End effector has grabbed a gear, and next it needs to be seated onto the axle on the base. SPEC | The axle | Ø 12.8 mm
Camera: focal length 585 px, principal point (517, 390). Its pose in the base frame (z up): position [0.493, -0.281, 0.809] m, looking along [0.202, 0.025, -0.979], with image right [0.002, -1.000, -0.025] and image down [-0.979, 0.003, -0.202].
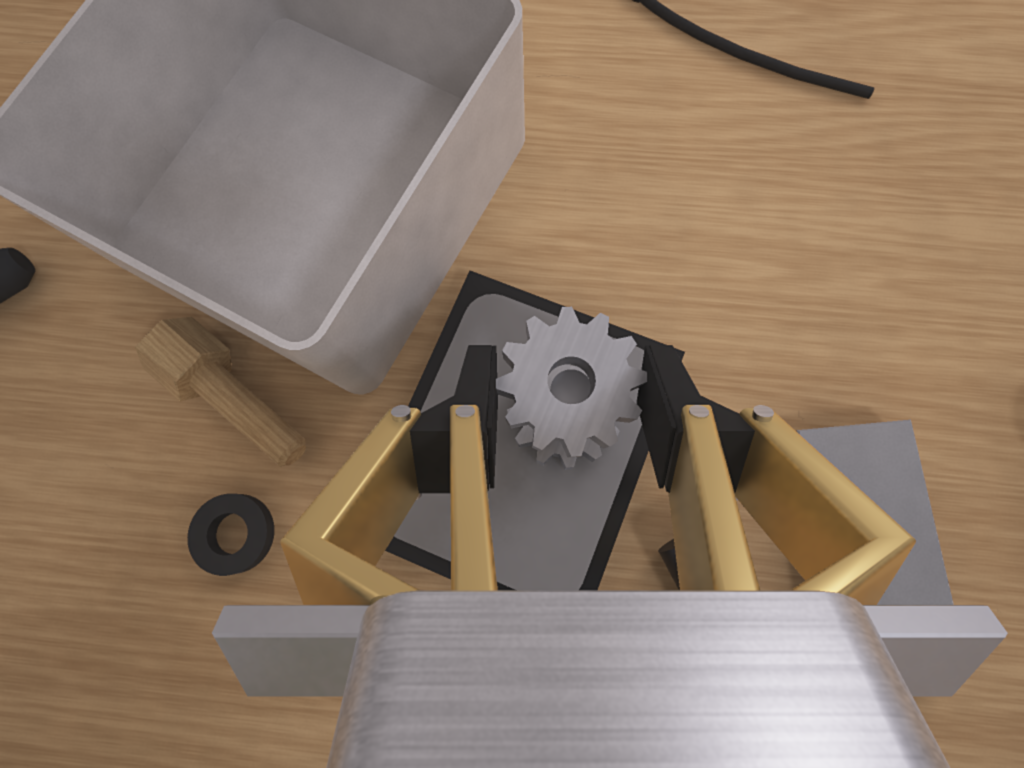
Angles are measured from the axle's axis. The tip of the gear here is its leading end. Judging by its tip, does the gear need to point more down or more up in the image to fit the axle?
down
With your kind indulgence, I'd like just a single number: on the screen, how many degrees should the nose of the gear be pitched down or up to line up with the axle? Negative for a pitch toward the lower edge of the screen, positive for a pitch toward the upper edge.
-4°
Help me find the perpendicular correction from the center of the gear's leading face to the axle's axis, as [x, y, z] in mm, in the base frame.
[-0.1, -1.3, 0.0]
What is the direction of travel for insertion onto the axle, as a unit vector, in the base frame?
[0.00, 0.00, -1.00]
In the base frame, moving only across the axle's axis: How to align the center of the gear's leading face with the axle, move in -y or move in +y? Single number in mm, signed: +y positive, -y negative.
-1.3
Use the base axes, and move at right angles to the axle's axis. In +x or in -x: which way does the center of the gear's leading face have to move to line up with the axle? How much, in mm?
0.1 mm -x
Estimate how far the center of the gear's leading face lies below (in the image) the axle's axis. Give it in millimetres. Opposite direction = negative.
-0.1
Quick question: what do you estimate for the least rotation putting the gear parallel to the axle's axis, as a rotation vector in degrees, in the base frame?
[-1, 4, 0]
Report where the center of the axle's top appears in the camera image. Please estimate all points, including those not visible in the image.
(571, 389)
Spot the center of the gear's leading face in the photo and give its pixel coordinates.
(567, 386)
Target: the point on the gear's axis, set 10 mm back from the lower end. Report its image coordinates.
(570, 381)
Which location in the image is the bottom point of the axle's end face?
(571, 410)
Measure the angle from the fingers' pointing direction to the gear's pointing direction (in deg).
45
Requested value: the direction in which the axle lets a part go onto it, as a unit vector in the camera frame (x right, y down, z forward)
[0.03, 0.20, 0.98]
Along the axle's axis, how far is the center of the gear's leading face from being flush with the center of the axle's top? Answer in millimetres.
Unclear when looking along the axis: about 0 to 15 mm. A side view would settle it.
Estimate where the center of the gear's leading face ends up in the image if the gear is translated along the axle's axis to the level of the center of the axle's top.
(567, 389)
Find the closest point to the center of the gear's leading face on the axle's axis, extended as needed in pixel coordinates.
(572, 387)
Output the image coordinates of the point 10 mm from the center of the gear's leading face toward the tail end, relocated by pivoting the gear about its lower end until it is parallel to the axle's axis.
(569, 379)
